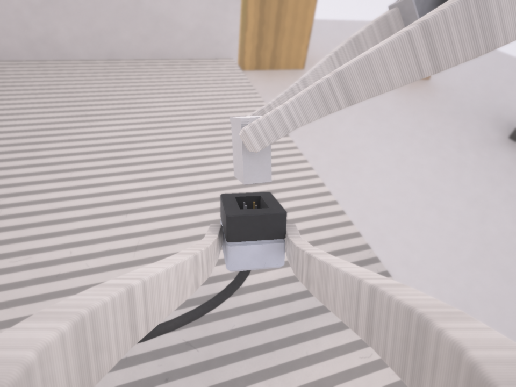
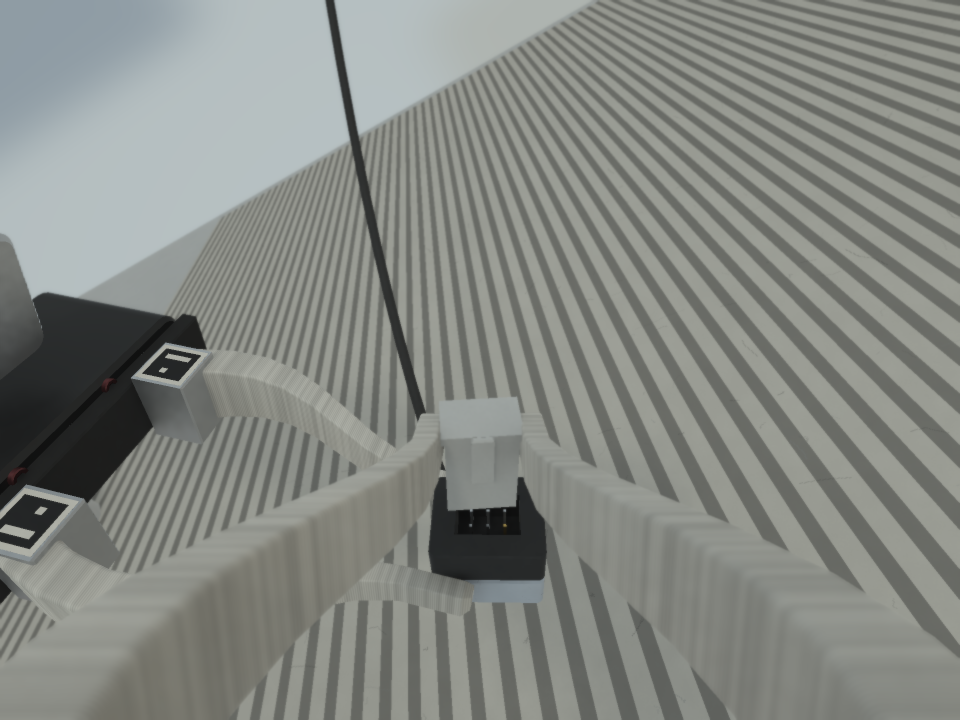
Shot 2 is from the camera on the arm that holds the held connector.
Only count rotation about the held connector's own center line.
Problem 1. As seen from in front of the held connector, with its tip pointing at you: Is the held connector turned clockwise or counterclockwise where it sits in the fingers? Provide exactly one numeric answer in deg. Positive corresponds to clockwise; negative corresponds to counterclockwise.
5

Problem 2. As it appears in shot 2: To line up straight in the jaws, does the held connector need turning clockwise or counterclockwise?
Clockwise
